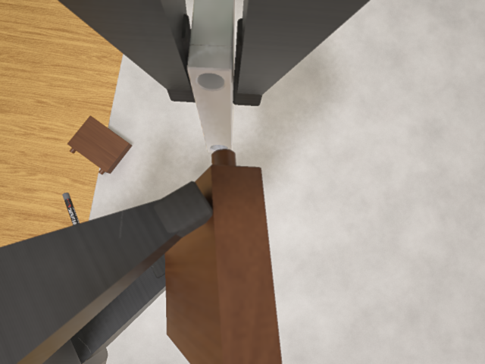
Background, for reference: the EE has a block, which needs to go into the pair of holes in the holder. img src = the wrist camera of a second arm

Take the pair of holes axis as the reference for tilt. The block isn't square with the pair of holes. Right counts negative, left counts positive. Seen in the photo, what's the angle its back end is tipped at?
-7°
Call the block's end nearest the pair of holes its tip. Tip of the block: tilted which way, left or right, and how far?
7° to the left
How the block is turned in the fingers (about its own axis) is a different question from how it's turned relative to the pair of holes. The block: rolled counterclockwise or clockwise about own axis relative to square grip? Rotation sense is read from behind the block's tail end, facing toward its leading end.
clockwise
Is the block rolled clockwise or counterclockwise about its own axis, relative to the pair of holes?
clockwise
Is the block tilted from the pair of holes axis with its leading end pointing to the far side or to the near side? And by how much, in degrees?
0 degrees
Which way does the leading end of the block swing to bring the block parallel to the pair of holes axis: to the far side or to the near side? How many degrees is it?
0 degrees
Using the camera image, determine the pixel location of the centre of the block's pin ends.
[198, 177]
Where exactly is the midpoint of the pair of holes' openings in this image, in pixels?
[216, 123]
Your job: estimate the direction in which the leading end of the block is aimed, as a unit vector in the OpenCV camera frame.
[-0.09, -0.97, 0.24]
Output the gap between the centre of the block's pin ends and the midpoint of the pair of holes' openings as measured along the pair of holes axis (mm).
20.1 mm
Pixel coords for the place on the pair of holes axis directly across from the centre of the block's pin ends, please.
[212, 177]
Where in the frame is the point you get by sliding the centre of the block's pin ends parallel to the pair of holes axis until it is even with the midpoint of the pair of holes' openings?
[202, 122]
